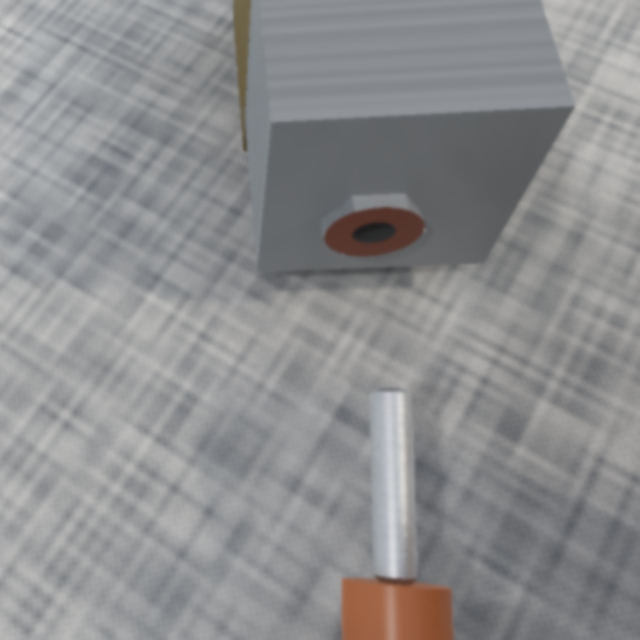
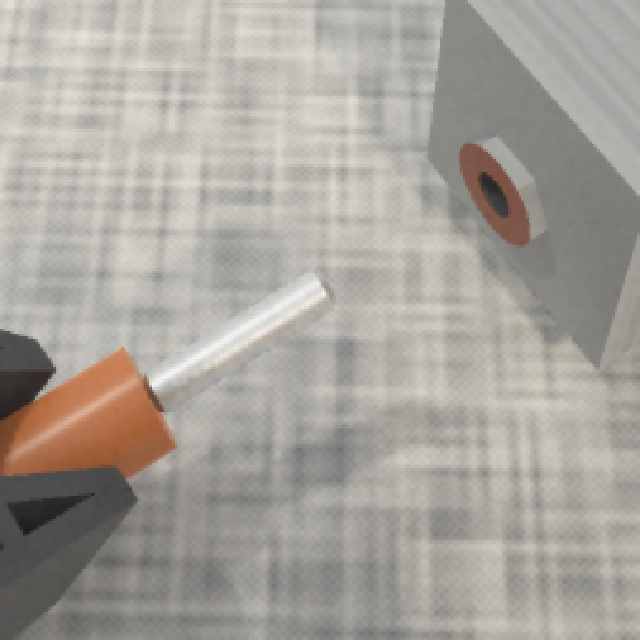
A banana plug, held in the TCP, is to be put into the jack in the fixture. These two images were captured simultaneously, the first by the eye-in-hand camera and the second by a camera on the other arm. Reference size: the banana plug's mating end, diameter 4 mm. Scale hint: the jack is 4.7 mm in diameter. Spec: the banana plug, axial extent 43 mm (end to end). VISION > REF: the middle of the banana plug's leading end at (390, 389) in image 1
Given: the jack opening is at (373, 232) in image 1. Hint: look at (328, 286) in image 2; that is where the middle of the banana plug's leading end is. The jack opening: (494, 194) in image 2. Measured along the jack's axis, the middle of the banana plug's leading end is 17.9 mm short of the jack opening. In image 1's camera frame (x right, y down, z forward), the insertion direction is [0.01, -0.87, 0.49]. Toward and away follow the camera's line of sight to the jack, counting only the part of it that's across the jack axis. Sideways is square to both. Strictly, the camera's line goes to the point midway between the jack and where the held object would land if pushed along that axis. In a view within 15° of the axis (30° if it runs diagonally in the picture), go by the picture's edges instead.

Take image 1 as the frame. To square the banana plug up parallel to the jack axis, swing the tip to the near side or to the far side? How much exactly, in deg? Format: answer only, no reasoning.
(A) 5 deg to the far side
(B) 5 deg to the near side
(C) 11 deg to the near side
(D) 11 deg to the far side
D
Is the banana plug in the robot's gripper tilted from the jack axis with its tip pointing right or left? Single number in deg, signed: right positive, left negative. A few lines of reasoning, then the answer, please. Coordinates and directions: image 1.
Tip at (390, 389)
20 mm back along its center line: (396, 606)
If it were straight, that would be at (424, 606)
The difference has a component of 28.9 px left
At about 11.64 px/mm, that's 28.9 / 11.64 = 2.5 mm
Its tail end leans asin(2.5 / 20) = 7° that way, so its tip points right
Answer: 7
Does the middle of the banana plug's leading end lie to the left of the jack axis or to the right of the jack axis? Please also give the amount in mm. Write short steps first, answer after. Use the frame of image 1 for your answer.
Tip at (390, 389), jack at (373, 232)
Gap along the axis ≈ 17.9 mm
Pushed straight in, it lands at (366, 233)
Its miss has a component of 7.5 px left
Scale that way ≈ 9.53 px/mm
Offset = 7.5 / 9.53 = 0.8 mm
Answer: 0.8 mm left
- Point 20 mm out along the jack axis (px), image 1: (402, 409)
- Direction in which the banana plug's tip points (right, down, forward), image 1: [0.07, -0.95, 0.29]
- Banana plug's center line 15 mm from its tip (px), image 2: (180, 378)
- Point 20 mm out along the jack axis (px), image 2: (313, 305)
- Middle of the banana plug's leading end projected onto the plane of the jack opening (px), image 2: (489, 188)
